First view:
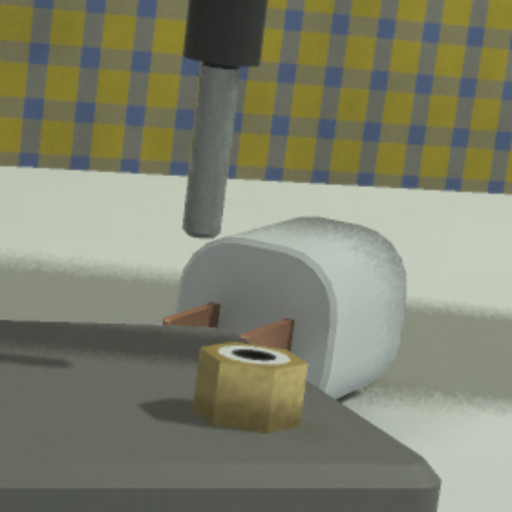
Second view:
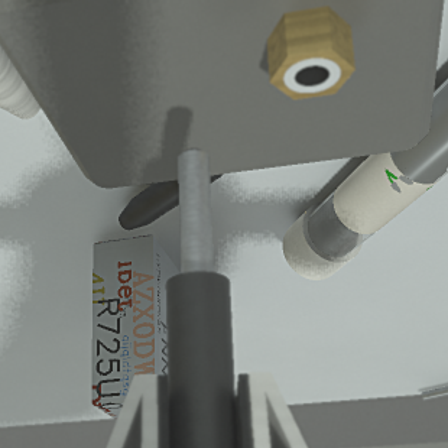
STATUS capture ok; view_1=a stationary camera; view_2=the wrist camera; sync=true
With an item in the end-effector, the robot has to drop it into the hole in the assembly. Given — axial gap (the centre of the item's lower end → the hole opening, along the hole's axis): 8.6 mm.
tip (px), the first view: [200, 236]
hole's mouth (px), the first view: [253, 355]
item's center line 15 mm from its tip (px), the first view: [217, 90]
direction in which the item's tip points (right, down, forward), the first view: [-0.13, 0.95, 0.29]
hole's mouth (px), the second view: [312, 75]
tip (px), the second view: [193, 154]
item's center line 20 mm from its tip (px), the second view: [198, 299]
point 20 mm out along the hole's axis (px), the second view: [323, 218]
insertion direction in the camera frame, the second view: [-0.02, -0.95, 0.31]
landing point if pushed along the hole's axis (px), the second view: [191, 96]
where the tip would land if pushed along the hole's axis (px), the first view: [191, 316]
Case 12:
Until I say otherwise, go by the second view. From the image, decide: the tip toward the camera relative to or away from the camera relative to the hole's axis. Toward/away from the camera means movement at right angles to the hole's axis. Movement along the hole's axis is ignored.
away
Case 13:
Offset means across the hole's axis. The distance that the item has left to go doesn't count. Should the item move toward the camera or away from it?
toward
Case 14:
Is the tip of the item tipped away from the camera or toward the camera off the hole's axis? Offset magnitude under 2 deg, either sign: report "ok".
ok
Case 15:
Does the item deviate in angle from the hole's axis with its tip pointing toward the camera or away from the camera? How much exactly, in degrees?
0.0 deg
